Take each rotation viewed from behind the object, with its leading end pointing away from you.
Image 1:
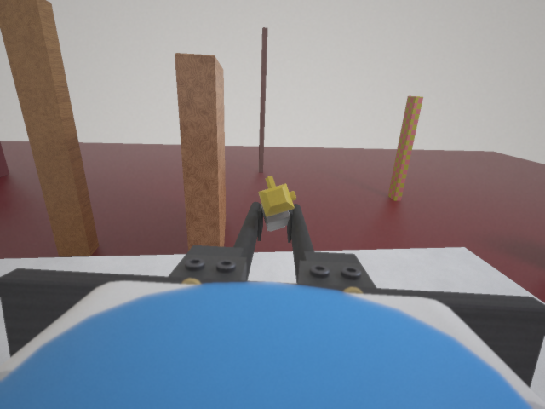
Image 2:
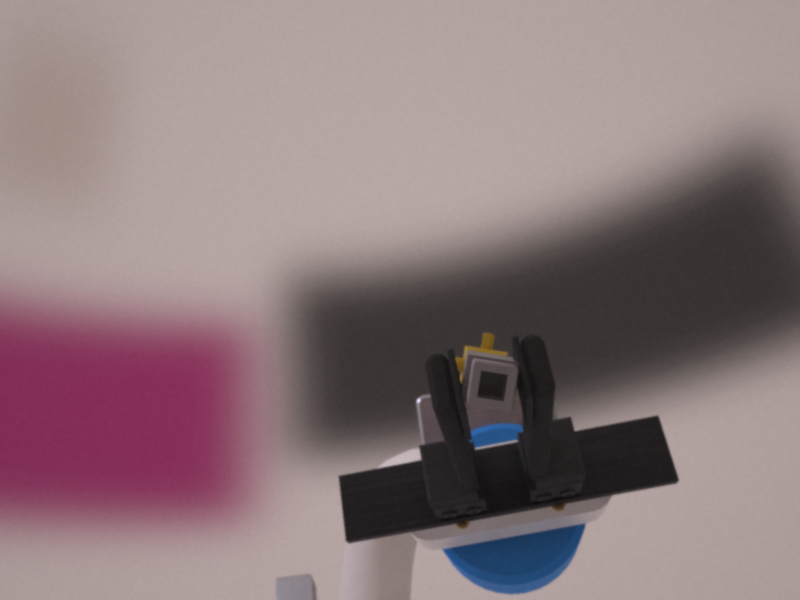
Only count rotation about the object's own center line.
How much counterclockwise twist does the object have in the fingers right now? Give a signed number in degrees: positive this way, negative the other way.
20
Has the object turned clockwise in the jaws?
no
